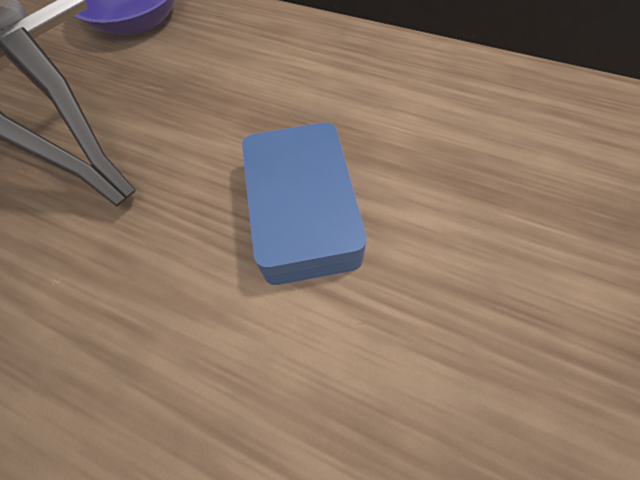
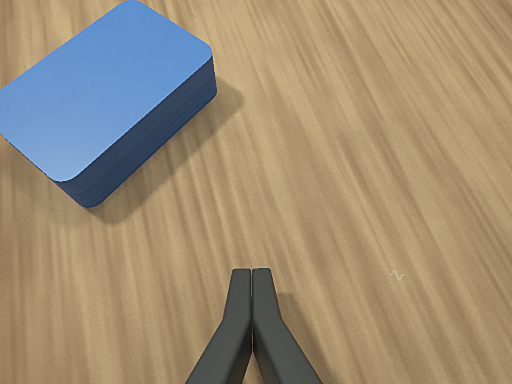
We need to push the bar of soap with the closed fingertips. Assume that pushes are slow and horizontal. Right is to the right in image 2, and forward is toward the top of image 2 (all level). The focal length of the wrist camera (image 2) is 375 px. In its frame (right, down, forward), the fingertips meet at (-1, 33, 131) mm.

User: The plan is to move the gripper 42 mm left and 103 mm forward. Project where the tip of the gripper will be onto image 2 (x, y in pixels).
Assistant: (161, 61)

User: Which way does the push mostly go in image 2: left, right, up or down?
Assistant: up

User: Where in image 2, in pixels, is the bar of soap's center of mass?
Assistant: (111, 98)

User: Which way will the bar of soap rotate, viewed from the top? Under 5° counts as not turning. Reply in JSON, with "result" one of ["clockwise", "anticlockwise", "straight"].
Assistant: {"result": "anticlockwise"}
